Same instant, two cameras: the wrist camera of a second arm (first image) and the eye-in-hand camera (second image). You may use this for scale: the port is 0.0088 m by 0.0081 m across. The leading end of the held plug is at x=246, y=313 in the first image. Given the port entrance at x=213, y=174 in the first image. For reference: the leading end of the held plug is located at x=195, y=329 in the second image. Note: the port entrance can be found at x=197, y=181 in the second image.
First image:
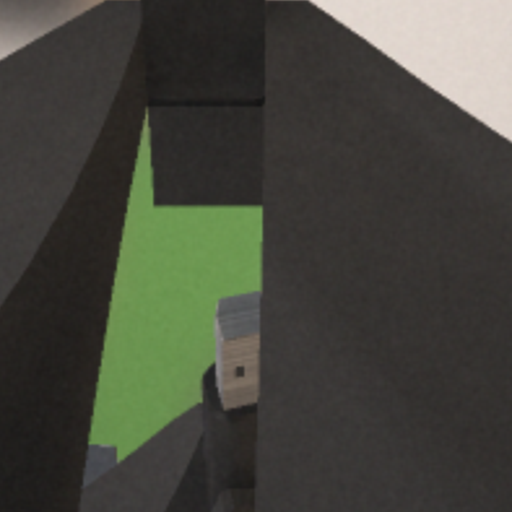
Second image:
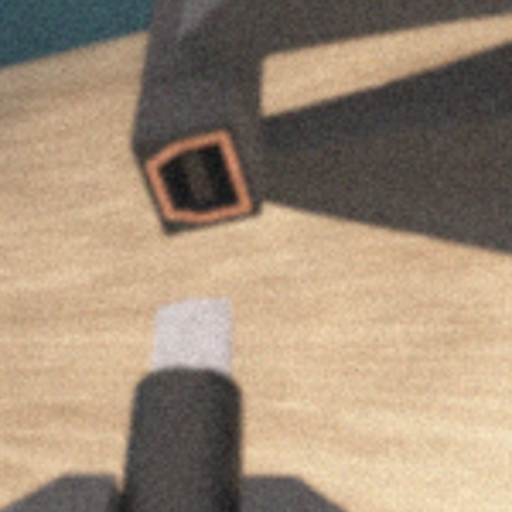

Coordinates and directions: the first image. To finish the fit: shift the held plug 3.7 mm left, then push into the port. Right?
No. Turn the held plug 15.2 degrees counterclockwise, as seen from its rear end. Then make that move, and slide it straight in.
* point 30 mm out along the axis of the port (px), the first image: x=218, y=363
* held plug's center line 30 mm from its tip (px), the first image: x=248, y=475
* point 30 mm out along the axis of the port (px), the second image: x=183, y=354
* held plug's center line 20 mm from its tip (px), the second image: x=184, y=473
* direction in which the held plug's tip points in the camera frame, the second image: [0.02, -0.69, 0.73]
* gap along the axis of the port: 21.8 mm
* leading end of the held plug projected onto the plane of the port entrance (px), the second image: x=204, y=208
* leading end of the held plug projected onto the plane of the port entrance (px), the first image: x=244, y=172
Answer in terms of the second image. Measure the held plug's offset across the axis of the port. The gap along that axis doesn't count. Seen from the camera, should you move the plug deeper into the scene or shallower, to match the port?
Shallower
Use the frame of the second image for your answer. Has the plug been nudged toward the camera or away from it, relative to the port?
Away from it
